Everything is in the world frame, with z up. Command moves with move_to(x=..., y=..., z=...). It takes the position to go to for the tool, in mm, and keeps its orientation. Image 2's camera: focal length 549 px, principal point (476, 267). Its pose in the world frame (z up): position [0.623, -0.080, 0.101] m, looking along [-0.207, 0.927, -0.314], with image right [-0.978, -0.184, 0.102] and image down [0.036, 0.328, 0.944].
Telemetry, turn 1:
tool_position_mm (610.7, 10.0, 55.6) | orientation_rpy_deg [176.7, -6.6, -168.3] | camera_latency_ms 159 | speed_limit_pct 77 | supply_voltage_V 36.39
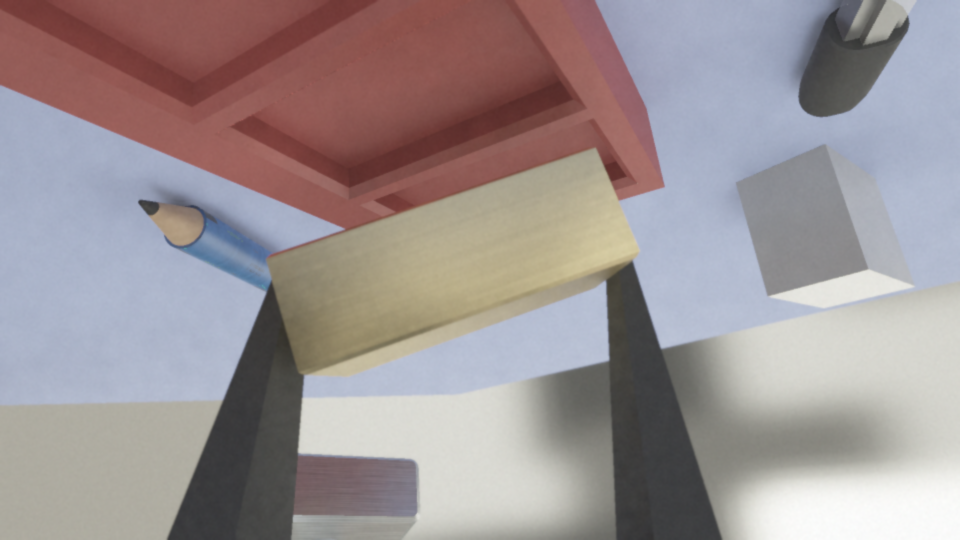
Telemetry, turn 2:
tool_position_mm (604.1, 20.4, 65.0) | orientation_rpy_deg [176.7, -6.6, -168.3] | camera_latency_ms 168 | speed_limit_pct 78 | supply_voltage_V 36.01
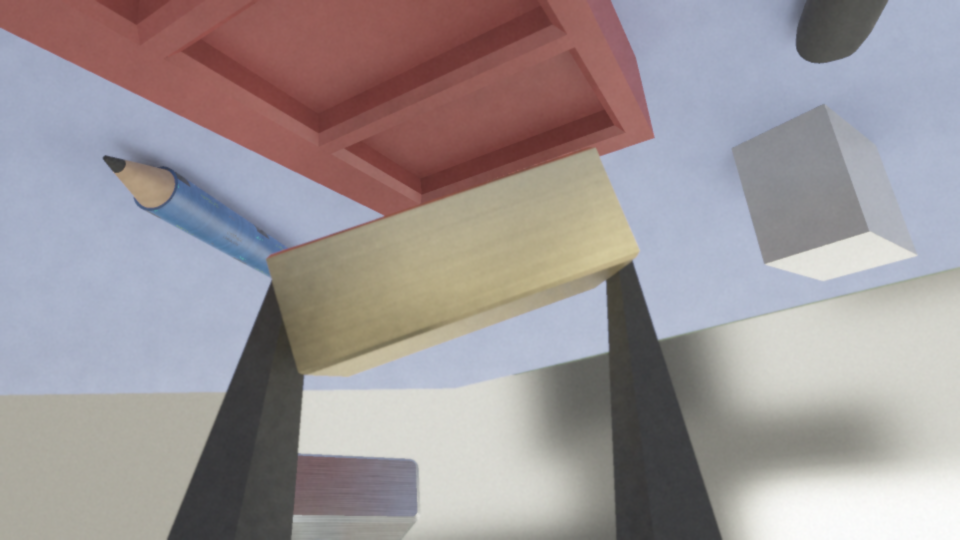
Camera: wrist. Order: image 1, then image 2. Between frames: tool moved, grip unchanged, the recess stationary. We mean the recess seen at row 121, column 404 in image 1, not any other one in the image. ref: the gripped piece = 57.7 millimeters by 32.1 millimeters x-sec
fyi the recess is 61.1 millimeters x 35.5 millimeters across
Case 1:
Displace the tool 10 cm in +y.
move_to(x=604.1, y=120.4, z=65.0)
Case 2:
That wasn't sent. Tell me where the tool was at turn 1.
(610.7, 10.0, 55.6)
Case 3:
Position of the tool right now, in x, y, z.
(604.1, 20.4, 65.0)
